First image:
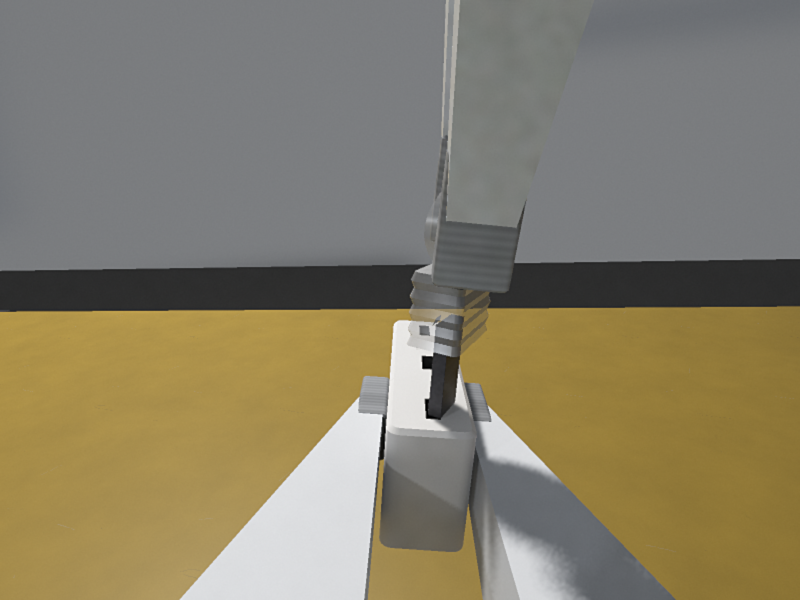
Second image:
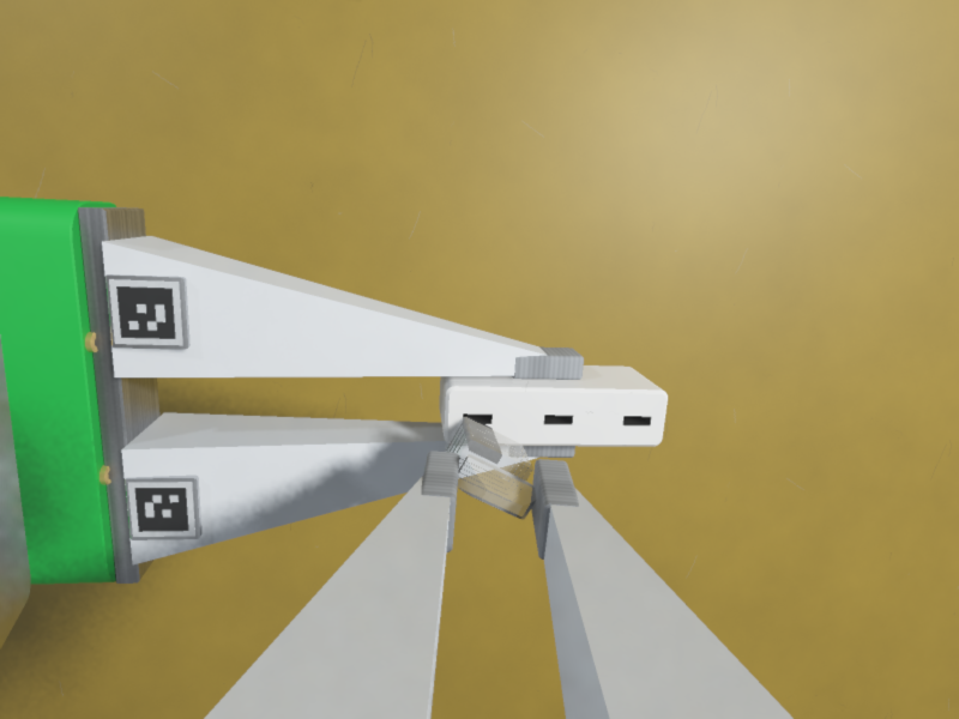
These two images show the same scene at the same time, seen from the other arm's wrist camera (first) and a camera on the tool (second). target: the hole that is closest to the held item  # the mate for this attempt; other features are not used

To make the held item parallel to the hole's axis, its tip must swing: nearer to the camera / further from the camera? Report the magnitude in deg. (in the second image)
0°
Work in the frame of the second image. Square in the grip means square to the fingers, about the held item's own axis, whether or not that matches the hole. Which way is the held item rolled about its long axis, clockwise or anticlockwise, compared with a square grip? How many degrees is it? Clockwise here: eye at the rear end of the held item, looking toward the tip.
clockwise, 25°
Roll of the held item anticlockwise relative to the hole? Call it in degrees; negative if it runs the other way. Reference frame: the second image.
-26
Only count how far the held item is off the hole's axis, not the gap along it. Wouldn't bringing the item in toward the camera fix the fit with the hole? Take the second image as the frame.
Yes
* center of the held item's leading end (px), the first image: [441, 408]
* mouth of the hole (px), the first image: [432, 408]
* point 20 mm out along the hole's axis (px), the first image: [441, 308]
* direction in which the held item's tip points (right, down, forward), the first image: [-0.06, 0.96, 0.28]
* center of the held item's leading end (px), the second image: [477, 425]
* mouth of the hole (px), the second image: [477, 418]
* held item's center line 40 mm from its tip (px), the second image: [500, 499]
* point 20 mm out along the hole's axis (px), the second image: [487, 449]
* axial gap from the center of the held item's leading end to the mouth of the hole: 0 mm
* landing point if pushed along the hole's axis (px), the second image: [477, 425]
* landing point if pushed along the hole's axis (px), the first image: [441, 409]
